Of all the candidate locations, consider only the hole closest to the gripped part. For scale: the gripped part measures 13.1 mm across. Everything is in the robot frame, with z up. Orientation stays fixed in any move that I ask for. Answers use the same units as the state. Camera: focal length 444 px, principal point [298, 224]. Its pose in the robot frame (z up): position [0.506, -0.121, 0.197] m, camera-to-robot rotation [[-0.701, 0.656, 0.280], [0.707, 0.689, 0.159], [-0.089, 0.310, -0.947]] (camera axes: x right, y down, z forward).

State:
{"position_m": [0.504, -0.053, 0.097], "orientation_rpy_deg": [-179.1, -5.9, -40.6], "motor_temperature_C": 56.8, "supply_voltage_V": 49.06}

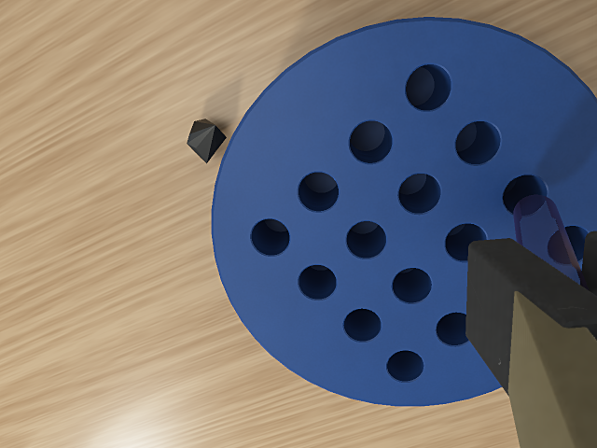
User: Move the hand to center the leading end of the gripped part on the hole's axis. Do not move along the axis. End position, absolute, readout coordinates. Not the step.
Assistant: [0.502, -0.056, 0.097]

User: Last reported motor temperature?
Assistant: 56.8 C
